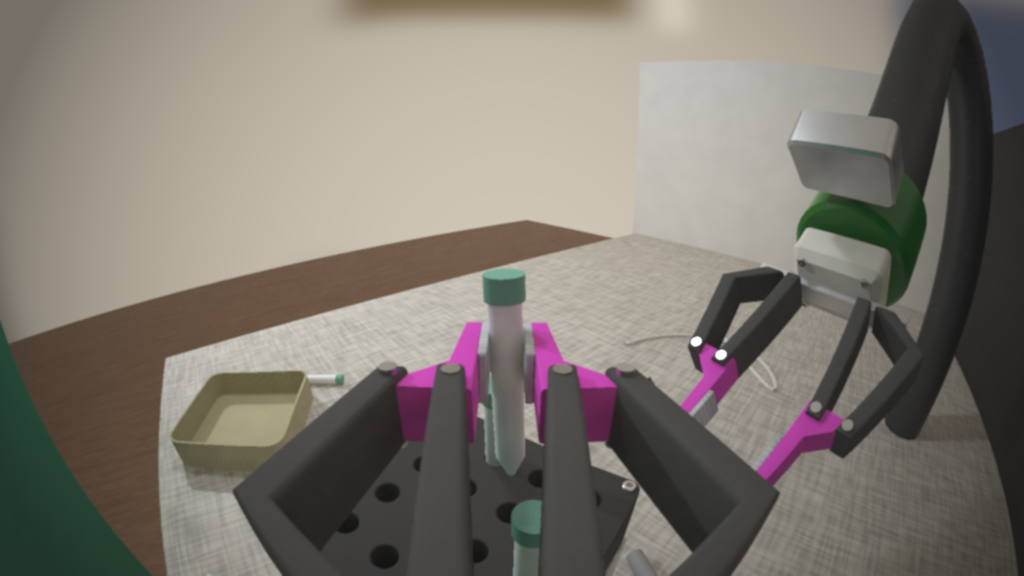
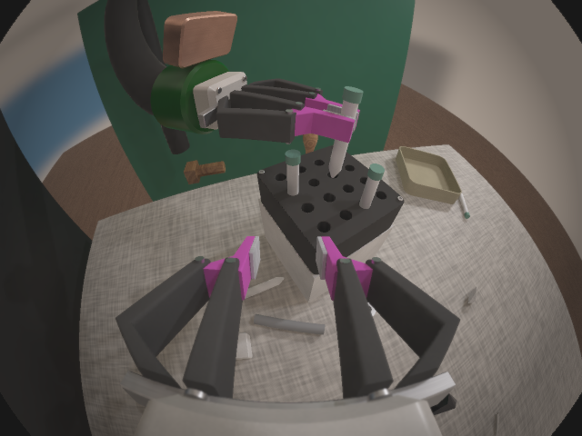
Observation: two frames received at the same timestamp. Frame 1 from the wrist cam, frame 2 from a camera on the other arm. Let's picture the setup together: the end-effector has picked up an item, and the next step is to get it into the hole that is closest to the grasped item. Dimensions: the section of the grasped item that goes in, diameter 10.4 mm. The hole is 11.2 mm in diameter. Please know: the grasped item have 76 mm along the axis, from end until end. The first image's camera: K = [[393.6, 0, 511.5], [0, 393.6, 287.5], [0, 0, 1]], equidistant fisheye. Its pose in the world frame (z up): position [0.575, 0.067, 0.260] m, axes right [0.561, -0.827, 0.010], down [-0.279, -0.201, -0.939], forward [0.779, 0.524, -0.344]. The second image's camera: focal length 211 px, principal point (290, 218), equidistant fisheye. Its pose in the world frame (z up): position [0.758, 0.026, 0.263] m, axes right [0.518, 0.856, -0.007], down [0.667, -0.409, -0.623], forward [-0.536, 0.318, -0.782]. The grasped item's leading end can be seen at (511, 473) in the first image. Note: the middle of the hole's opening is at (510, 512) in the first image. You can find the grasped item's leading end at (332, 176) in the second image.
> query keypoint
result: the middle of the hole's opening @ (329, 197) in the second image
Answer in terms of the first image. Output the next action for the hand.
Tilt the item's tail end 2.2 deg right and 3.8 deg closer to the camera, pivoting on its tip. Then slide it straight in.
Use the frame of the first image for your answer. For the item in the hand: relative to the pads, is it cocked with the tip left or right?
Right
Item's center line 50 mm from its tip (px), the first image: (506, 354)
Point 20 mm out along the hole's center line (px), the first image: (510, 481)
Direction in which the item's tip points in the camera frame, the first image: [0.03, 0.96, 0.28]
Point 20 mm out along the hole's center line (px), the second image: (331, 181)
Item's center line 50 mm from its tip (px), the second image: (346, 123)
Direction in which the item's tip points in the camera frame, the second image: [-0.07, 0.63, 0.78]
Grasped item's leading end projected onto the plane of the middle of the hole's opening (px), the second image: (328, 197)
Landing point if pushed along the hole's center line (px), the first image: (510, 512)
